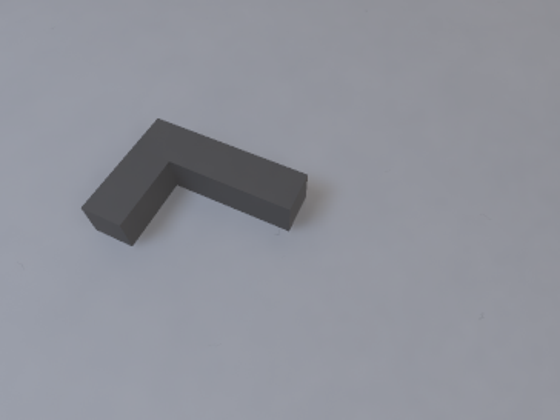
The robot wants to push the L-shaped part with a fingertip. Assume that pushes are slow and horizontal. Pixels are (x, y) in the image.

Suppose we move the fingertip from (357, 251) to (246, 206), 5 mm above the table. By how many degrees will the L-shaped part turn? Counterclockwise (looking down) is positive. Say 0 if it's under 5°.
0

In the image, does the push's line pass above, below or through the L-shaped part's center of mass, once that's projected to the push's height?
Through it

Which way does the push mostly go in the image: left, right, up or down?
left
